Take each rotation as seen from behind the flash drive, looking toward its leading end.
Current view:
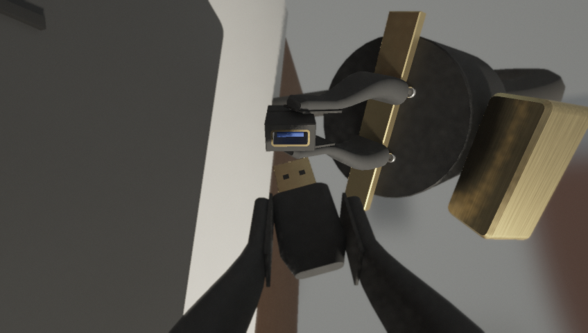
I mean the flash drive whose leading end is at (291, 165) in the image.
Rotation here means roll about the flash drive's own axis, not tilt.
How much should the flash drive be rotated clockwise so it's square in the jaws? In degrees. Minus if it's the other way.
10
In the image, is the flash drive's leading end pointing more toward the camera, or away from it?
away
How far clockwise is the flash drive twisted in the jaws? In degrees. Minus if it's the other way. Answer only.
-10
